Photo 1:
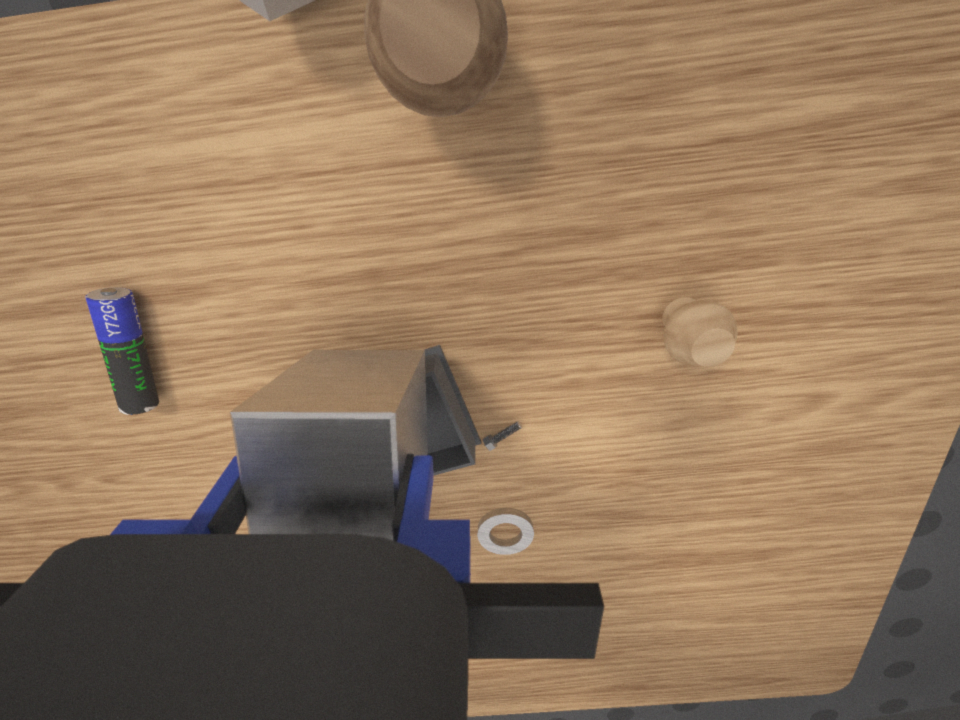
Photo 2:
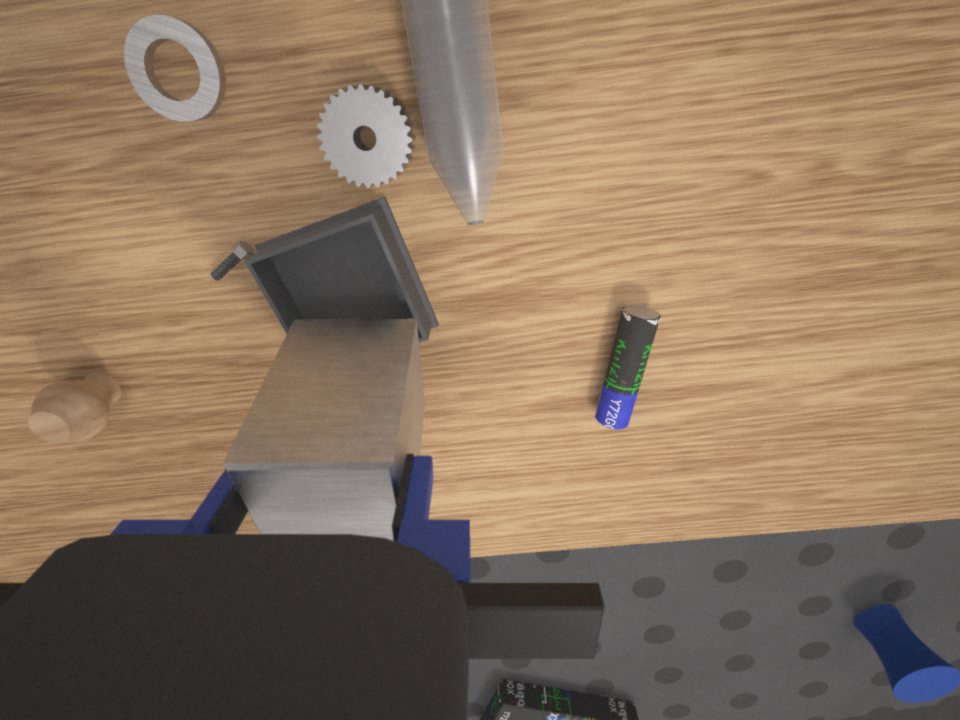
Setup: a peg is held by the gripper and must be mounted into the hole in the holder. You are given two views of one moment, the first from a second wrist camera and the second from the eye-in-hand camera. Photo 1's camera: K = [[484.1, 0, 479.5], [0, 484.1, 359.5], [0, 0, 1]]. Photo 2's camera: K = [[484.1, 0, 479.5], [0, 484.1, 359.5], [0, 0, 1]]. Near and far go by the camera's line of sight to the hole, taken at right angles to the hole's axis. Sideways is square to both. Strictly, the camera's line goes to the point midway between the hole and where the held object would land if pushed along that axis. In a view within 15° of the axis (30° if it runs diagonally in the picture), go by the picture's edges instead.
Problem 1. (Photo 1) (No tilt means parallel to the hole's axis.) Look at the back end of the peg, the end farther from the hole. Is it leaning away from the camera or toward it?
Toward it
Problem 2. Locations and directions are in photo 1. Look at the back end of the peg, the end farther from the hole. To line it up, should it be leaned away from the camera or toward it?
Away
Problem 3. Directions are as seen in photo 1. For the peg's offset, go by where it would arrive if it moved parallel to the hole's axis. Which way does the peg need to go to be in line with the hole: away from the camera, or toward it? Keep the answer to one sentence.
It needs to go away from the camera.
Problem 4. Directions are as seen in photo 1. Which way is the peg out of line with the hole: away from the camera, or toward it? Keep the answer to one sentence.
It is out of line toward the camera.
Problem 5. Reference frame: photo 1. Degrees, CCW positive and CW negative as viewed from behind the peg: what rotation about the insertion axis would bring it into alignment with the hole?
19°
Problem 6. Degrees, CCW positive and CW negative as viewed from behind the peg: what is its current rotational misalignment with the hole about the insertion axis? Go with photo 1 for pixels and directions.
-19°
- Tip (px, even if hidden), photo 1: (372, 401)
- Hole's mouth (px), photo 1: (400, 436)
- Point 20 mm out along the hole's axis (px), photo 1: (392, 468)
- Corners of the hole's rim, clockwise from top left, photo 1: (326, 407), (431, 375), (470, 462), (374, 488)
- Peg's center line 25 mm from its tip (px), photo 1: (355, 428)
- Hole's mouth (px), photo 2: (339, 302)
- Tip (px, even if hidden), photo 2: (365, 363)
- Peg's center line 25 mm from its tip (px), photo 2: (351, 413)
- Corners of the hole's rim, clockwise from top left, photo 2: (250, 264), (370, 220), (422, 337), (313, 372)
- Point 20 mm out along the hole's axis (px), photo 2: (323, 325)
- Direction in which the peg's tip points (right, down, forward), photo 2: [-0.01, -0.64, 0.77]
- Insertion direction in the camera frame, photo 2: [0.00, -0.47, 0.88]
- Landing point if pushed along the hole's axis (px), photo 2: (368, 355)
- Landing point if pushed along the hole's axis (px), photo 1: (376, 392)
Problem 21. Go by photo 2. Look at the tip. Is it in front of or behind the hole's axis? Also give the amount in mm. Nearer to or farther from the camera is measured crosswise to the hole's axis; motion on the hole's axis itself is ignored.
14 mm behind
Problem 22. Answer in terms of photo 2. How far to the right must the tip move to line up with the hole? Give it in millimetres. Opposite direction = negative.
-18
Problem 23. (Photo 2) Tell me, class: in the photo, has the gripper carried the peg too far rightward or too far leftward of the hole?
It has carried it too far rightward.
